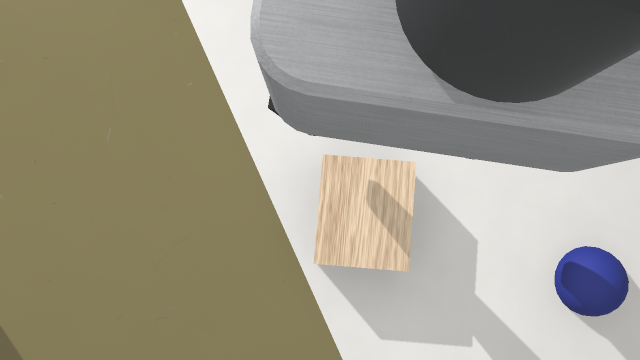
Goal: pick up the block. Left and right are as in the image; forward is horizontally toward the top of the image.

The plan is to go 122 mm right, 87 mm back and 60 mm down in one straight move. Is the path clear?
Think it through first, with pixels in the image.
Path of the gripper's tip: (392, 134) to (561, 277)
Height above the table: 52 mm to -7 mm
After 61 mm, a finger hits the block at (387, 192).
Answer: No
